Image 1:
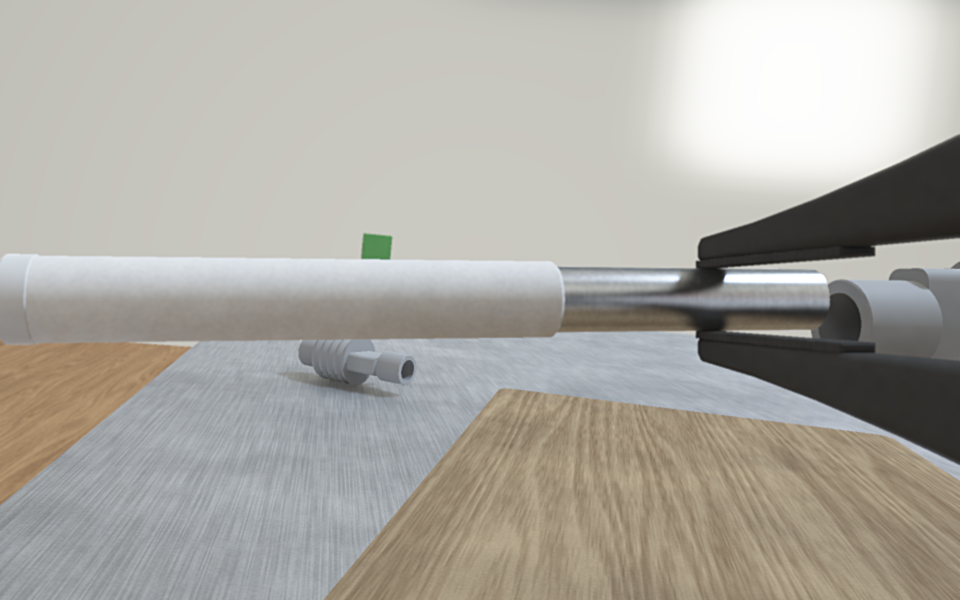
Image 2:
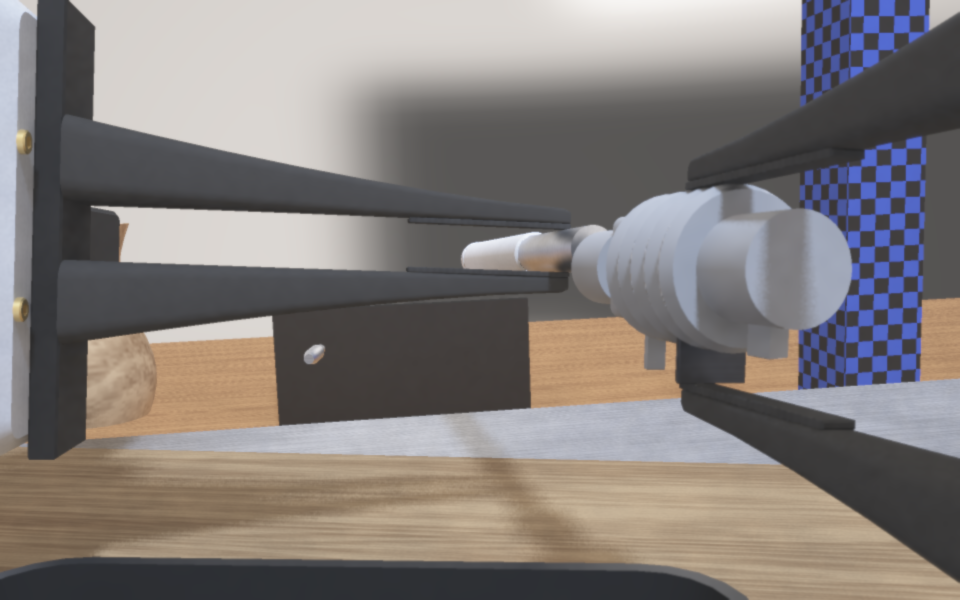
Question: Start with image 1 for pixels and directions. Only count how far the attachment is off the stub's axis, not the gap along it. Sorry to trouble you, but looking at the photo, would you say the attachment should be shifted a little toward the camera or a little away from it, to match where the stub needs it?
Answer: toward
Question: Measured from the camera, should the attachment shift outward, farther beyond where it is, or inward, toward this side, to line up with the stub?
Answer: Inward
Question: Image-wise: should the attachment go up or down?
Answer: Up
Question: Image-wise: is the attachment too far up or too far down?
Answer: Too far down
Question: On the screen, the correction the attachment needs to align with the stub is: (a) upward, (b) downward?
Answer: (a) upward
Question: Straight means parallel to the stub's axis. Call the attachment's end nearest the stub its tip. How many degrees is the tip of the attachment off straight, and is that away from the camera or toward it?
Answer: 2°, toward the camera
